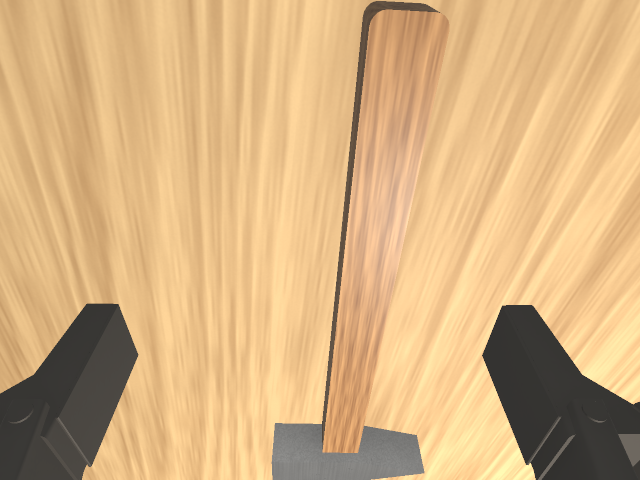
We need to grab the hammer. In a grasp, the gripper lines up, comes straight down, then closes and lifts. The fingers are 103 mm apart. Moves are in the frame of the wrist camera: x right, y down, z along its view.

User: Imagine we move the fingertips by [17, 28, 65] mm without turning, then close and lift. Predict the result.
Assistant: It's held firmly, and lifts cleanly.
